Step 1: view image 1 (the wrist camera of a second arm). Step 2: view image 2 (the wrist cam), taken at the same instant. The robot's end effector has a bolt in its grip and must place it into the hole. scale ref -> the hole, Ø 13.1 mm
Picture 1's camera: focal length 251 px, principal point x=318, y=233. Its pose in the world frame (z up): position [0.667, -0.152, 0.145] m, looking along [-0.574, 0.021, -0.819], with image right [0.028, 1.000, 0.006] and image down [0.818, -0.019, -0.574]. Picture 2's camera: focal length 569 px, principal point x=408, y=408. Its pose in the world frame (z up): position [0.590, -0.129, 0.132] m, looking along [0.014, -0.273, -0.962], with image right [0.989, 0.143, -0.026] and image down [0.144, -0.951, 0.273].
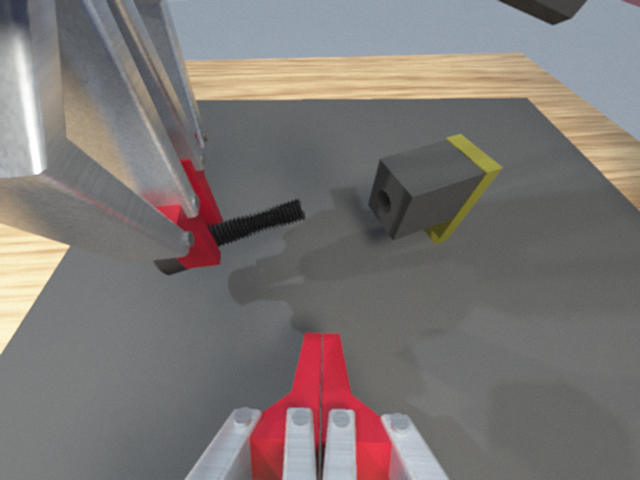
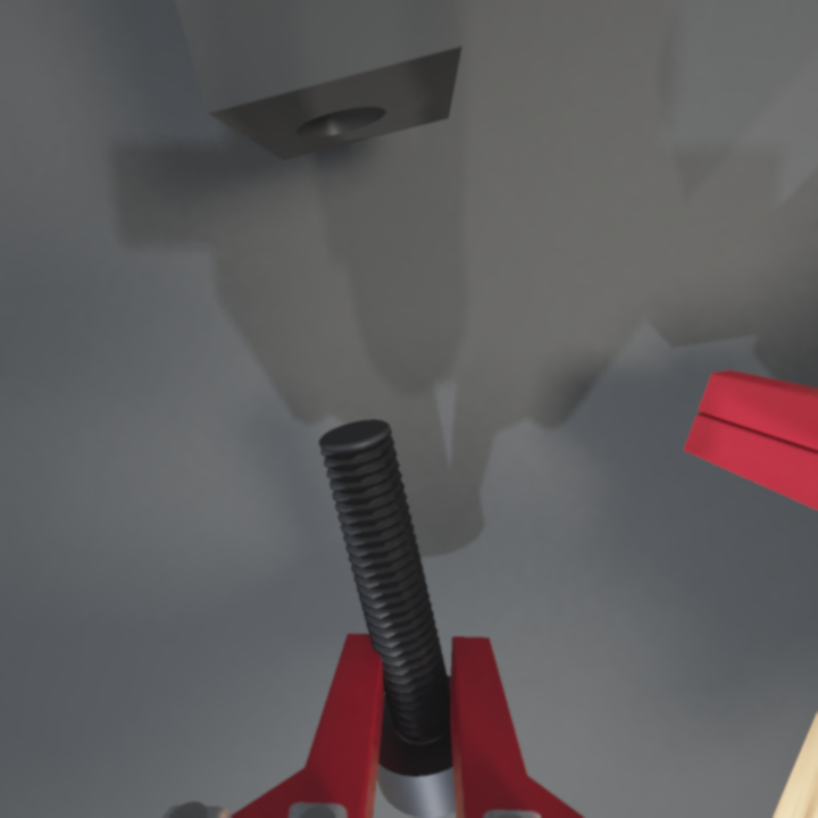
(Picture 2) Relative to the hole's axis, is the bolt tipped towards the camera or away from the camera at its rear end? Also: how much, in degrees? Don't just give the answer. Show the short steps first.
If it were straight, the bolt would be seen about 106° from end-on
It's seen about 108° from end-on
Its rear end leans 108 - 106 = 2° away from the camera, so its leading end points towards the camera
=> 2° away
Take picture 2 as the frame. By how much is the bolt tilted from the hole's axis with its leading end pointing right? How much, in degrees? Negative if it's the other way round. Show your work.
Leading end at x=353, y=431
50 mm back along its center line: x=416, y=686
If it were straight, that would be at x=422, y=690
The difference has a component of 4.8 px left
At about 5.56 px/mm, that's 4.8 / 5.56 = 0.9 mm
Its rear end leans asin(0.9 / 50) = 1° that way, so its leading end points right
=> 1
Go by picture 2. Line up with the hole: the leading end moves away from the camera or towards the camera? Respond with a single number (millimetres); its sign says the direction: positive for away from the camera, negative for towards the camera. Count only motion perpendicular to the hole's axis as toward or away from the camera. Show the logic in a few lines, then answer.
Picture 2: leading end at x=353, y=431, hole at x=341, y=122
Picture 1: leading end at x=301, y=209, hole at x=384, y=201
Let g be the gap along the axis, d the offset away from picture 2's camera, and s the offset to the right in picture 2
s ≈ -9.3 mm
In picture 2 it looks 42.3 mm out along the axis: 0.98 g + 0.21 d + 0.01 s = 42.3
In picture 1 it looks -9.5 mm across the axis (down is positive): 0.45 d + 0.89 s = -9.5
Solving: g = 43.8 mm, d = -2.7 mm
=> 2.7
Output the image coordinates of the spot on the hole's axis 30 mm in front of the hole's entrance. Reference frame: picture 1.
x=333, y=218
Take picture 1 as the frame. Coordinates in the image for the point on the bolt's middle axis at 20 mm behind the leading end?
x=263, y=220
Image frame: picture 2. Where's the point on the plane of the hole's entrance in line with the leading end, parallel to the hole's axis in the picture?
x=274, y=132
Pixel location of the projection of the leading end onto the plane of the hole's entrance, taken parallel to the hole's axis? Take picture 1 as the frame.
x=377, y=185
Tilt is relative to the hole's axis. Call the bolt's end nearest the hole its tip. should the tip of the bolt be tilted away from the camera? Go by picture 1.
yes
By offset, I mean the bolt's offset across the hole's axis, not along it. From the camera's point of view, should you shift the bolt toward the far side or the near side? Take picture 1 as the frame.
The near side
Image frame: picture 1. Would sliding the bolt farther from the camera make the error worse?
Yes
